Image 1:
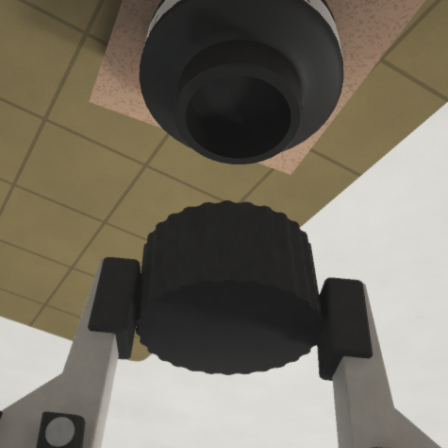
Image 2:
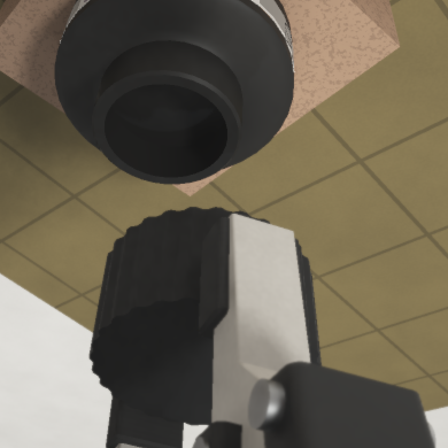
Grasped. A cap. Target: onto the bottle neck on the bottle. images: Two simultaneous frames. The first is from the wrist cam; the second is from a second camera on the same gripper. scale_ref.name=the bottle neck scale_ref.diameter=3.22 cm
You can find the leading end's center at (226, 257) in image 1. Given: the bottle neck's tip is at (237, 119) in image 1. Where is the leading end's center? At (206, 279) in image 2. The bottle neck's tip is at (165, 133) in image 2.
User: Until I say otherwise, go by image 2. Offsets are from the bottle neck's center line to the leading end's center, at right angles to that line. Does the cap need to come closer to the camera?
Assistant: Yes.
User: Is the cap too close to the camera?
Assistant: No.
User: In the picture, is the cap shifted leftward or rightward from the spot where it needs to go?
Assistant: It's shifted rightward.
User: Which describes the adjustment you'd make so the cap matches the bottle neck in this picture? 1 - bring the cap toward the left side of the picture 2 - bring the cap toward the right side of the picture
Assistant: 1
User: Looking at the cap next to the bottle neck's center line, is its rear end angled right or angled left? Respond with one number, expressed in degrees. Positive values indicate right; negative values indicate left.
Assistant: 1
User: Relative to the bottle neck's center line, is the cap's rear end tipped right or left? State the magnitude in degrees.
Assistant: Right, 1 deg
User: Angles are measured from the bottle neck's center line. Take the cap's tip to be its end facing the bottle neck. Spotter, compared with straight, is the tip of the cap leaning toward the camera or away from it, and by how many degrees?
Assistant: Away from the camera, 4°
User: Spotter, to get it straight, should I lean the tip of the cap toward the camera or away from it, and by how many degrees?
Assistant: Toward the camera, 4°
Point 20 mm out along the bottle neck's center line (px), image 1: (234, 175)
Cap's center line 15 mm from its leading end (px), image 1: (228, 316)
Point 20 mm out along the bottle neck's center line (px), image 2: (155, 202)
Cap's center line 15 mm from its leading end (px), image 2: (203, 349)
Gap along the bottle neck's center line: 0.0340 m
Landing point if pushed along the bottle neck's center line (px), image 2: (215, 152)
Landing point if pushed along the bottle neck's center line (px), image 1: (232, 154)
